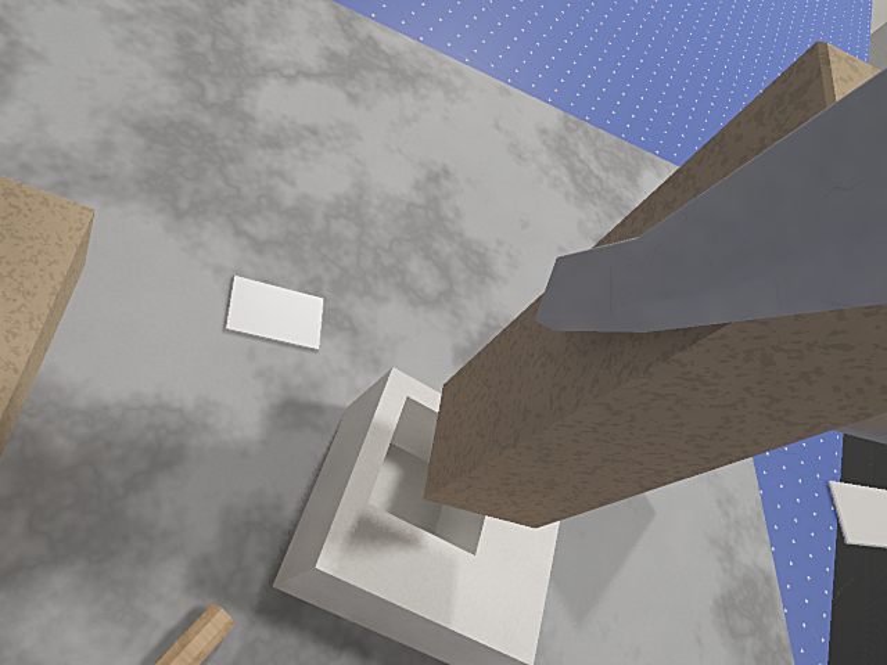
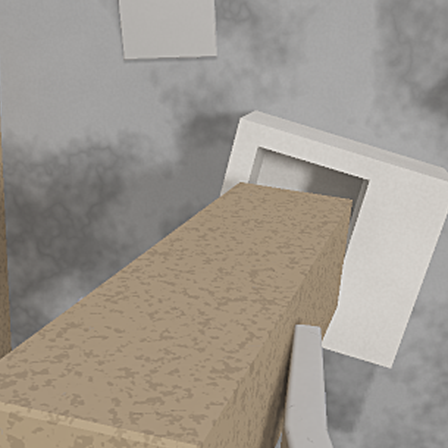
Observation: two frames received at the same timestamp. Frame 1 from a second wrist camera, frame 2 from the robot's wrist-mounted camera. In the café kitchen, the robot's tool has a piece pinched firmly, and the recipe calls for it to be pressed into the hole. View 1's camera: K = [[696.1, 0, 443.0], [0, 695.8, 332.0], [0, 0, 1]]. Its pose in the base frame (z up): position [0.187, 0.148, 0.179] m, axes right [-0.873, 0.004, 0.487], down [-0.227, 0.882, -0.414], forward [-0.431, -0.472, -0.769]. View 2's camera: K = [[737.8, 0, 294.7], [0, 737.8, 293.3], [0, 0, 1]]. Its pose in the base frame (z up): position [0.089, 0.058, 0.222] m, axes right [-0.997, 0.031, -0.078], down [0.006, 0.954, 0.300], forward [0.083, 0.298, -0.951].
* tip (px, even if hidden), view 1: (487, 456)
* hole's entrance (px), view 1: (440, 473)
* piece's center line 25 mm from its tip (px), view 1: (540, 424)
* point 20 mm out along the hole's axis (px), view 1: (482, 450)
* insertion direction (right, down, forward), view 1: [-0.49, 0.41, 0.77]
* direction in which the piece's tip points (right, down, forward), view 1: [-0.36, 0.40, 0.84]
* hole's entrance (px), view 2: (297, 218)
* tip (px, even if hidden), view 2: (290, 244)
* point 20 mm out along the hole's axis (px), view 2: (291, 235)
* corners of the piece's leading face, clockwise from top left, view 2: (243, 184), (349, 201), (335, 303), (234, 284)
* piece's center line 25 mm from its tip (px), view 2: (263, 279)
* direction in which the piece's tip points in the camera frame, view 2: [0.21, -0.35, 0.91]
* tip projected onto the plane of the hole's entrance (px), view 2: (297, 225)
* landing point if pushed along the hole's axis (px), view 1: (439, 480)
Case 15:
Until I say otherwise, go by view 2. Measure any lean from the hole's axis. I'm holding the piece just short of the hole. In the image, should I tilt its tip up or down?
Down
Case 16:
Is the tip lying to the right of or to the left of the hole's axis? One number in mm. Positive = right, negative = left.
0
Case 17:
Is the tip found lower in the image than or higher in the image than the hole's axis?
lower
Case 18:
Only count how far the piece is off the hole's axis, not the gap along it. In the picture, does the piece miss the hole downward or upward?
It misses downward in the picture.
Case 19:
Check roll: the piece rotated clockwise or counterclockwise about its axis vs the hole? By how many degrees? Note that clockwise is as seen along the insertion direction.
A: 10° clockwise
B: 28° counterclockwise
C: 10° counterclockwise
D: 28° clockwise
C
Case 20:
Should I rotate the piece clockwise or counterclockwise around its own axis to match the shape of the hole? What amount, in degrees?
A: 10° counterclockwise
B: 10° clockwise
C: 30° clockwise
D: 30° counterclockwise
B
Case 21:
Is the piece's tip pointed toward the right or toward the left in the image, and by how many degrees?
Toward the right, 8°
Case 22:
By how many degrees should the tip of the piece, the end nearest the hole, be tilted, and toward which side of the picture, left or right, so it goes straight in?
8° to the left
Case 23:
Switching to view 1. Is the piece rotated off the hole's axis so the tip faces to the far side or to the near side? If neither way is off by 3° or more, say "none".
far side
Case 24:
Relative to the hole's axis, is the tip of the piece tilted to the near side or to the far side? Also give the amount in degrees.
8° to the far side
